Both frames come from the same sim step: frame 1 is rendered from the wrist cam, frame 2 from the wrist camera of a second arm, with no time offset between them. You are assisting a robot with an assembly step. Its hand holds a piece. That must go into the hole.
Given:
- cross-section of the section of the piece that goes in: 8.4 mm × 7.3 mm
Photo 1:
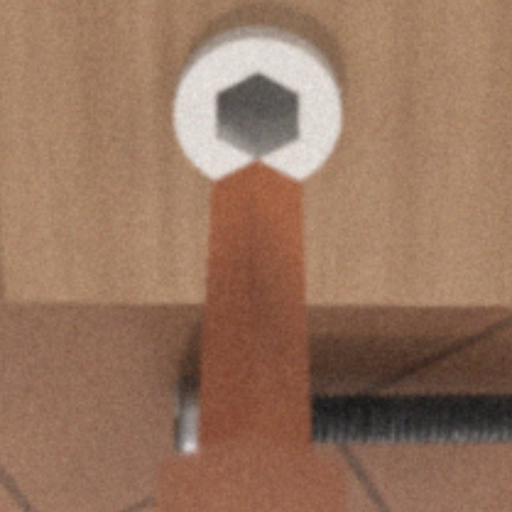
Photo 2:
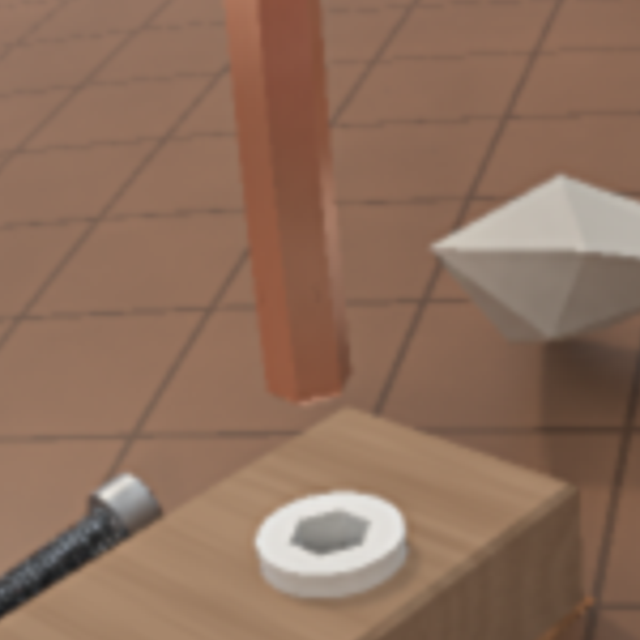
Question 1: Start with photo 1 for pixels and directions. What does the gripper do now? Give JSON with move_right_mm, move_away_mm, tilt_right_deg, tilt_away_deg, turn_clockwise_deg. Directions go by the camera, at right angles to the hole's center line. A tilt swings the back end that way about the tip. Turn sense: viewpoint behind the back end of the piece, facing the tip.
{"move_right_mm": 0.0, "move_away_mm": -0.1, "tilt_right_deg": 0, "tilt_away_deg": 0, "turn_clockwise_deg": 0}
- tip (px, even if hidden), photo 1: (257, 201)
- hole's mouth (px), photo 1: (257, 116)
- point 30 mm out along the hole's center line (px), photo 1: (256, 285)
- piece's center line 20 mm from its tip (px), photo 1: (255, 329)
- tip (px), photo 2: (310, 386)
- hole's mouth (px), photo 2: (330, 532)
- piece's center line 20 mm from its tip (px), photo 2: (289, 188)
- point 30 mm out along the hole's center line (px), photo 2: (295, 253)
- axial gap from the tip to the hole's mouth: 16 mm
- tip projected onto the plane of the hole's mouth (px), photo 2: (329, 531)
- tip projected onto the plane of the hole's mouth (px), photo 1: (257, 117)
